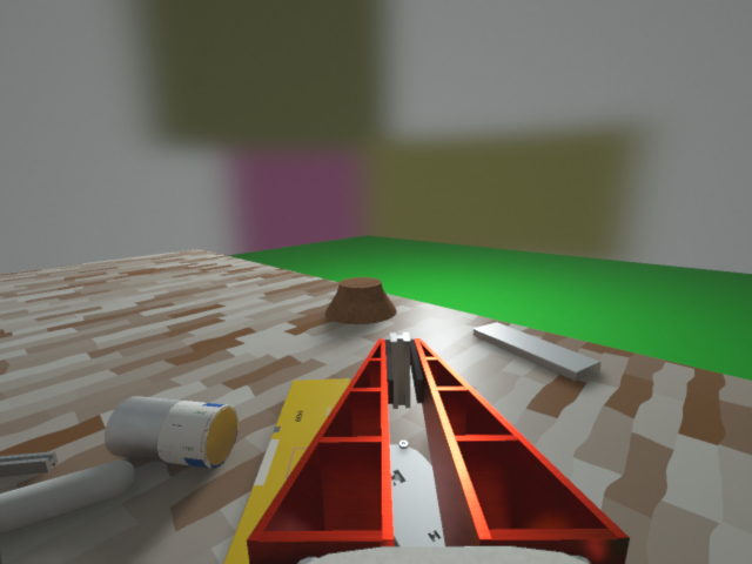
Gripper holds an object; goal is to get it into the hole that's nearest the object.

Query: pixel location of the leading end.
(401, 403)
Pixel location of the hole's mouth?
(394, 478)
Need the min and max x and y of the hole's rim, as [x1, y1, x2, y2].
[384, 470, 404, 486]
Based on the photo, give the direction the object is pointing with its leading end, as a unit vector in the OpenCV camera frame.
[0.04, 0.95, 0.30]
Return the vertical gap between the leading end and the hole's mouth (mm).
44 mm
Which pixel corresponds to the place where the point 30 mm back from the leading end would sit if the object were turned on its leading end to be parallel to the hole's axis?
(401, 338)
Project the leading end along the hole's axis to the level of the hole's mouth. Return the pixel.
(401, 486)
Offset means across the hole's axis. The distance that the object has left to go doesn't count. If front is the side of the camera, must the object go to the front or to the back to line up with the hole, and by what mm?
To the back, 5 mm.
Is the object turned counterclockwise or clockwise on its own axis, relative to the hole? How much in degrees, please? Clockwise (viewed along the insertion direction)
clockwise, 26 degrees
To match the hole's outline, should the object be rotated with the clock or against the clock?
against
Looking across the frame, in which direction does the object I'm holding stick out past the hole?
To the right.
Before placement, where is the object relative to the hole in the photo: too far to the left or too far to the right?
It's too far to the right.
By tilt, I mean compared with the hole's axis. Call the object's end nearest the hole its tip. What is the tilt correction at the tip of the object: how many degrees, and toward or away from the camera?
4° toward the camera
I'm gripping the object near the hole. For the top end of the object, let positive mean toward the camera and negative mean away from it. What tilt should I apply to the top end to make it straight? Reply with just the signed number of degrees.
-4
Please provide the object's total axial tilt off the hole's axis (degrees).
4 degrees
